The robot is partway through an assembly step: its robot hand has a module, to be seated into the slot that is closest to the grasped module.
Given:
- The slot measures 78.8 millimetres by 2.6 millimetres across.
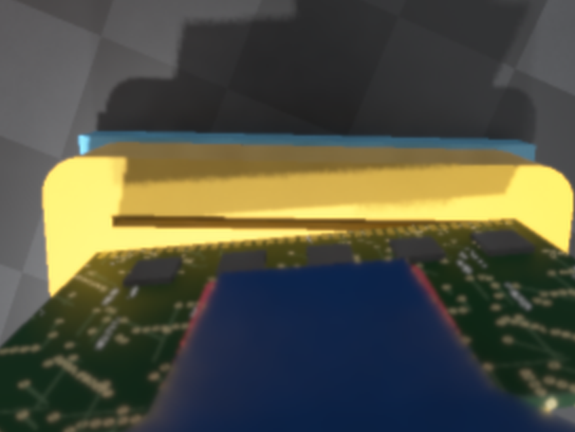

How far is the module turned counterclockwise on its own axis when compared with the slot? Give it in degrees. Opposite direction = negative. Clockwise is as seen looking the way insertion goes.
5.4

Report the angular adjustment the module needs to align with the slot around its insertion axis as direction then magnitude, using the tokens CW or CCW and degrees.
CW 5.4

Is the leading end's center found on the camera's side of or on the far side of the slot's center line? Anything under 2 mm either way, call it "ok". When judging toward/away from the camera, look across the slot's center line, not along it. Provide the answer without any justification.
ok

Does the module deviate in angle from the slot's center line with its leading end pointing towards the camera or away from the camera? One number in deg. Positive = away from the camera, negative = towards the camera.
-0.3
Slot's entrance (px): (308,224)
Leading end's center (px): (309,238)
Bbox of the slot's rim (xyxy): [115, 214, 495, 232]
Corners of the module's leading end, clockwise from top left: (107,250), (504,218), (504,226), (108,259)
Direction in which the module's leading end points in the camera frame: [-0.06, -0.21, 0.98]
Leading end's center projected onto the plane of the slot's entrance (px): (308,224)
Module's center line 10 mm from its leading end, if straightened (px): (310,255)
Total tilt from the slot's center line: 1.0°
